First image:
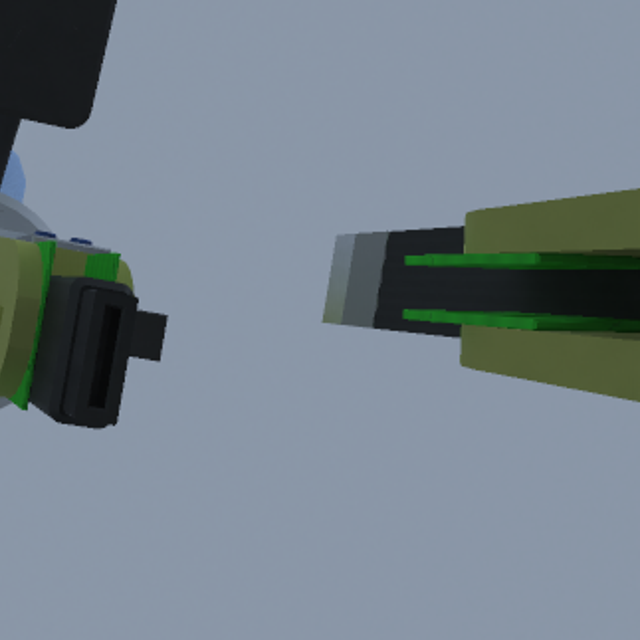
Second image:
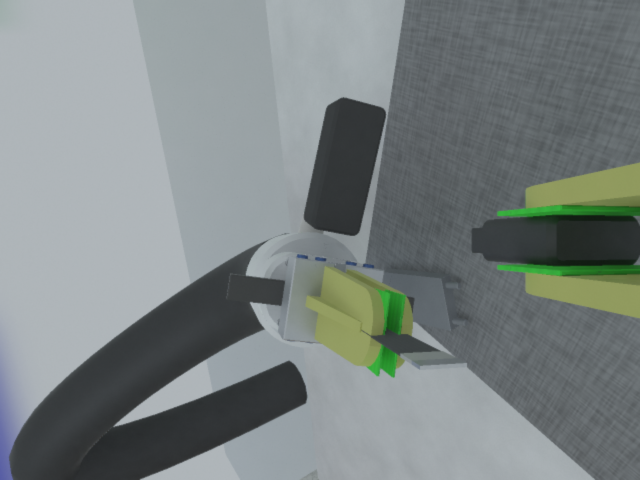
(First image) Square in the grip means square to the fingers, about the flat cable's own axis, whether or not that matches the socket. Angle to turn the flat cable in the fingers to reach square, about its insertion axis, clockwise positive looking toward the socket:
-8°
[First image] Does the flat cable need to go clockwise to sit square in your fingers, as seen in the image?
No
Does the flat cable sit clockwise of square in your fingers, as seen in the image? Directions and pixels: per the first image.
Yes
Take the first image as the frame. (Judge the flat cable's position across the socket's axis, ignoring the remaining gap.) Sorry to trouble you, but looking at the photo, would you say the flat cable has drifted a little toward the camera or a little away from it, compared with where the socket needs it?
away
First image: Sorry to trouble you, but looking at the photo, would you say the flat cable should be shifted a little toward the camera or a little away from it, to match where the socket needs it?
toward
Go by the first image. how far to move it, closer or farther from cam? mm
closer, 26.8 mm
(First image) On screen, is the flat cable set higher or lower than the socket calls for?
higher
